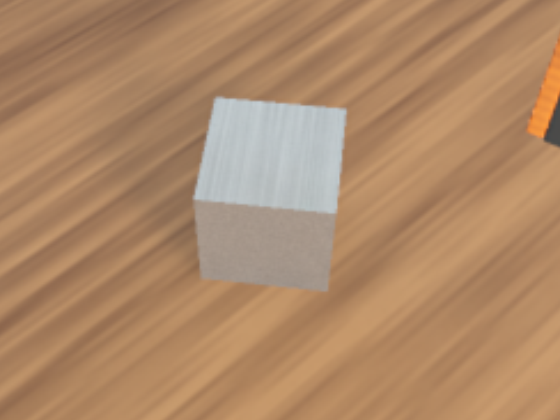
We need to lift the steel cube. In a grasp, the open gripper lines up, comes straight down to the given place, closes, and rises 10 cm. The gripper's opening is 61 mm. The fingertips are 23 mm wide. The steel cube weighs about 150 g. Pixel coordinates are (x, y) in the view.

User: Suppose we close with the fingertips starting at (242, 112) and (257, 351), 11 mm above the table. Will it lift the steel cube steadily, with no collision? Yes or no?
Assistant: Yes
